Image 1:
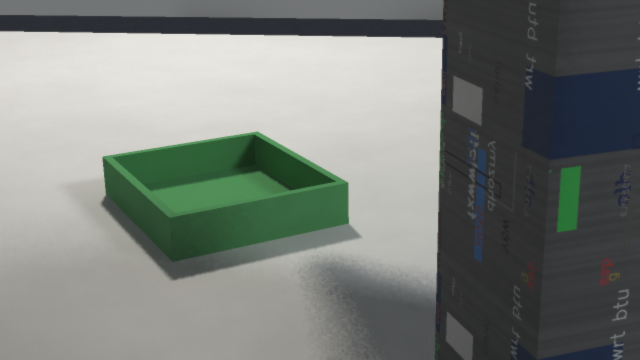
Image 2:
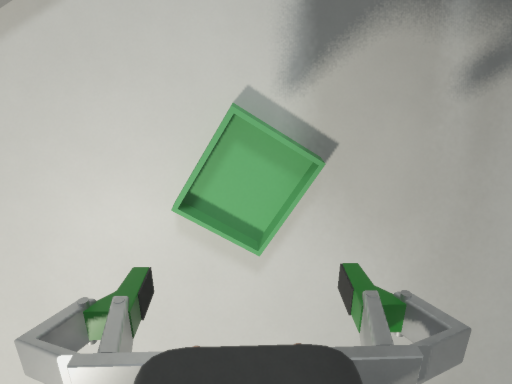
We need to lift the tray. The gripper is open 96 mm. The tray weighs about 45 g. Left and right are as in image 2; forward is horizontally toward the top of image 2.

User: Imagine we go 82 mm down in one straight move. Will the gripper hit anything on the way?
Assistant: No.
